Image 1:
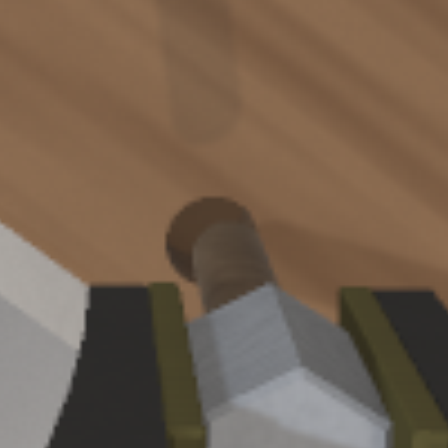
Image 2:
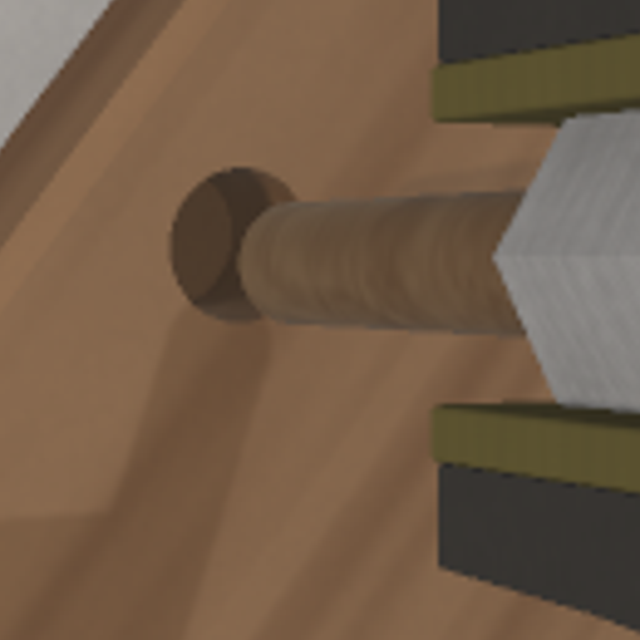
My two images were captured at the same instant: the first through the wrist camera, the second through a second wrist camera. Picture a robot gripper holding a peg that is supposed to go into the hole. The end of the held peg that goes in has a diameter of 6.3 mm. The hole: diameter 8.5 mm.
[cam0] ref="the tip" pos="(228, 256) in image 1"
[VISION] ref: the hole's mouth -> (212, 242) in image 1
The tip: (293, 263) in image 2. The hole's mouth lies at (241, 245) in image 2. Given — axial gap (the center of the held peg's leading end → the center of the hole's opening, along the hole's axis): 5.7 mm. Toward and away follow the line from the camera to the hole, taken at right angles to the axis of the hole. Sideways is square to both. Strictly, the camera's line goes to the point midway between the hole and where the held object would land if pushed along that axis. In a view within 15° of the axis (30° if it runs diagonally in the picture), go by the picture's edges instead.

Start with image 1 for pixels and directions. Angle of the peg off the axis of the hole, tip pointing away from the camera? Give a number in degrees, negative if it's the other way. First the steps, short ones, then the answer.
Tip at (228, 256)
30 mm back along its center line: (265, 378)
If it were straight, that would be at (292, 385)
The difference has a component of 17.4 px toward the camera
At about 13.74 px/mm, that's 17.4 / 13.74 = 1.3 mm
Its rear end leans asin(1.3 / 30) = 2° that way, so its tip points away from the camera
So: 2

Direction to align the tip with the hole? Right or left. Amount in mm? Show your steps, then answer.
Tip at (228, 256), hole at (212, 242)
Gap along the axis ≈ 5.7 mm
Pushed straight in, it lands at (219, 238)
Its miss has a component of 8.2 px right
Scale that way ≈ 11.06 px/mm
Offset = 8.2 / 11.06 = 0.7 mm
So: Left, 0.7 mm

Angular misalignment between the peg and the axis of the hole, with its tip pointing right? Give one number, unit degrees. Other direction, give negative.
3

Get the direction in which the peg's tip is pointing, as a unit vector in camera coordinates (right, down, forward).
[0.01, -0.15, 0.99]

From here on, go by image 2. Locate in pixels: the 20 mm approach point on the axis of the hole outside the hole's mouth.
(426, 269)

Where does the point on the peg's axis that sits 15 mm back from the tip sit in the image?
(444, 263)

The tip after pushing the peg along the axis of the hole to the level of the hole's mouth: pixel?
(247, 257)
